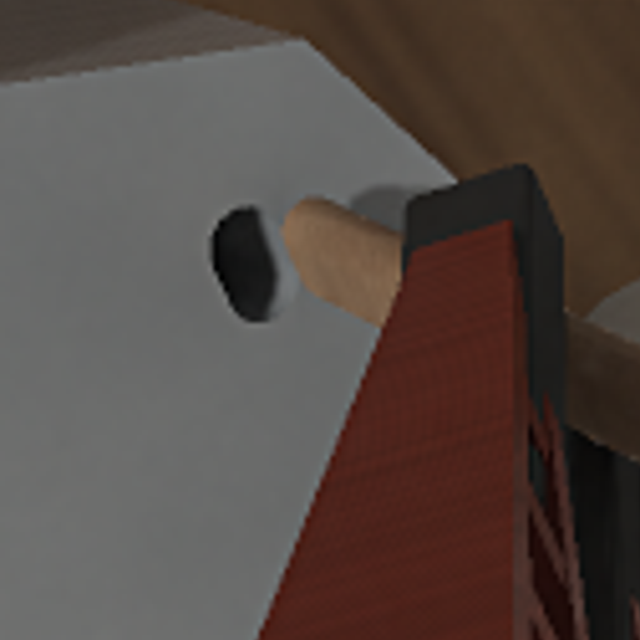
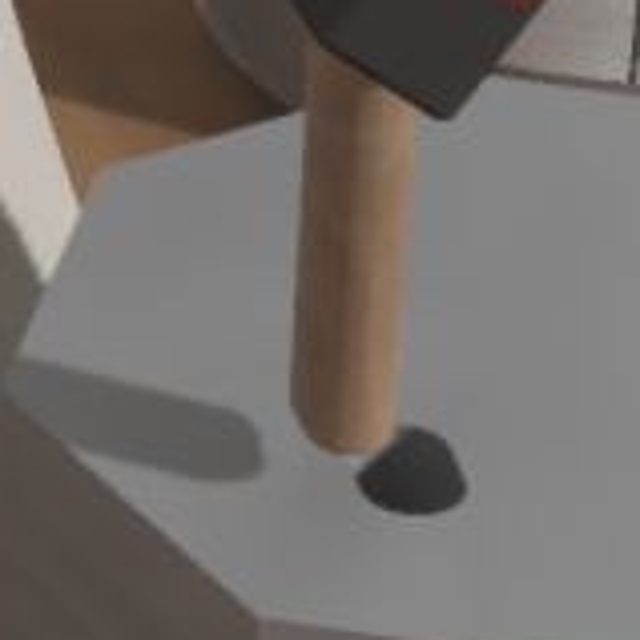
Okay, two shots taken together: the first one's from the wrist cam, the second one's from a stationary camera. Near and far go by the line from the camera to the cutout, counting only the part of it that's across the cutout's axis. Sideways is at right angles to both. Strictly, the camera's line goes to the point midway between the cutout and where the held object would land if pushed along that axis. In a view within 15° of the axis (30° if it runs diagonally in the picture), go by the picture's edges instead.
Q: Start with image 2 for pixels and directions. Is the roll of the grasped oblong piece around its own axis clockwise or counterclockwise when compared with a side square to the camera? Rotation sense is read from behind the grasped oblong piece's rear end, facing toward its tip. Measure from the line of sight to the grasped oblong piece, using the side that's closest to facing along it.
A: counterclockwise

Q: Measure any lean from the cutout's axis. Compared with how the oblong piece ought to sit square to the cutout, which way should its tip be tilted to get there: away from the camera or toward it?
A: Away from the camera

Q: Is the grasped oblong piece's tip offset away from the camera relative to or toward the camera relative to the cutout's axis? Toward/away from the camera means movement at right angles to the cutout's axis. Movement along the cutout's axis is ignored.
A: toward

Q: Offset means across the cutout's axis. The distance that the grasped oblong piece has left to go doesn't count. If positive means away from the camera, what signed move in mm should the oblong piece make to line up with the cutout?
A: +0.9 mm
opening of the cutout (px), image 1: (254, 264)
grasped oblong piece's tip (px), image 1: (317, 245)
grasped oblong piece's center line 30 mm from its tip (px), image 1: (575, 372)
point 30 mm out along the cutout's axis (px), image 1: (493, 369)
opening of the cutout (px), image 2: (405, 469)
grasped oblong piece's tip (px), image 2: (340, 422)
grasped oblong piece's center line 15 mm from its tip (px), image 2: (358, 135)
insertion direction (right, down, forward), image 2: [-0.05, 0.82, 0.57]
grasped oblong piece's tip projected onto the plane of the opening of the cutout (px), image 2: (336, 474)
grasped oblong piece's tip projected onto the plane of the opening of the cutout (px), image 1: (296, 236)
